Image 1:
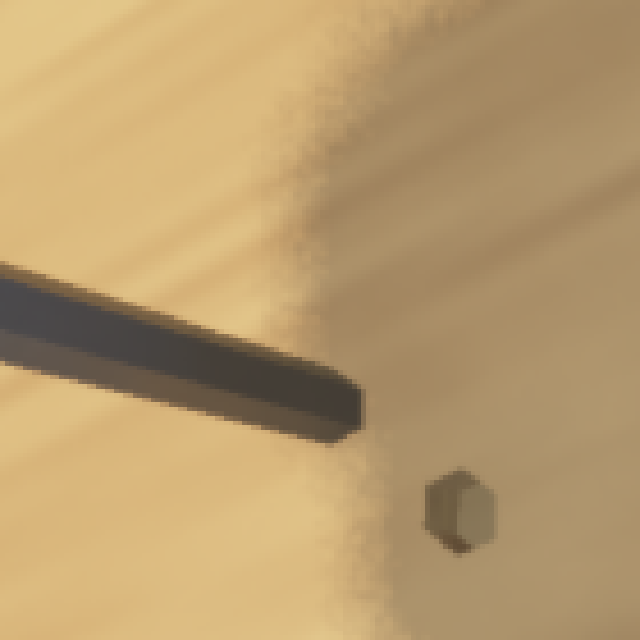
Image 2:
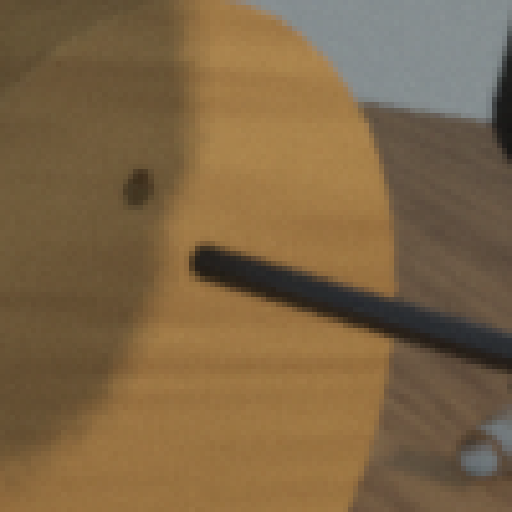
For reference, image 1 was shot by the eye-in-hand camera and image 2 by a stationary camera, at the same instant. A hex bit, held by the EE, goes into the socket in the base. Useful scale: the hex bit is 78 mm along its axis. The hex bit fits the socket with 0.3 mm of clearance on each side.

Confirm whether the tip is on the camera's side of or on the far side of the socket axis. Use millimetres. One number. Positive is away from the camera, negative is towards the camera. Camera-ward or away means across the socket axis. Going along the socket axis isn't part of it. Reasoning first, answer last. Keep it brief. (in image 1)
Image 1: tip at [334, 407], socket at [459, 511]
Image 2: tip at [199, 260], socket at [138, 189]
Let g be the gap along the axis, d the offset away from image 1's camera, and s the offset downward in image 1
s ≈ -3.5 mm
In image 1 it looks 6.5 mm out along the axis: 0.37 g + 0.93 d + 0.04 s = 6.5
In image 2 it looks 7.6 mm out along the axis: 0.75 g + 0.59 d + 0.3 s = 7.6
Solving: g = 8.6 mm, d = 3.7 mm
Final answer: 3.7

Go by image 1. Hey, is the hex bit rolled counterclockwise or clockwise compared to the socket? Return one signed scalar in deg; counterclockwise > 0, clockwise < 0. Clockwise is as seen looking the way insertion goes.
3
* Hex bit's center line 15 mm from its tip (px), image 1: [189, 366]
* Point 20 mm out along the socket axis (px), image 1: [287, 474]
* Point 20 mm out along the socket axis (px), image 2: [290, 233]
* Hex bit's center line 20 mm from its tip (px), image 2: [356, 307]
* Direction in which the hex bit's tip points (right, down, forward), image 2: [-0.78, -0.11, 0.62]
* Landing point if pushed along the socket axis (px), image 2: [135, 240]
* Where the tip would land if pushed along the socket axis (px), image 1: [402, 427]

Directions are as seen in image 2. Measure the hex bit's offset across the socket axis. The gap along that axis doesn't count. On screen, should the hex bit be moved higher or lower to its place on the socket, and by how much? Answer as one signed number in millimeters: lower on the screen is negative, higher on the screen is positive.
+4.9 mm

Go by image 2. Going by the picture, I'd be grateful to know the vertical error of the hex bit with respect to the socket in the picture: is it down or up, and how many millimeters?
Down, 4.9 mm

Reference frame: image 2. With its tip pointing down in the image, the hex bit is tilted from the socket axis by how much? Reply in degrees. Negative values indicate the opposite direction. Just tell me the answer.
0
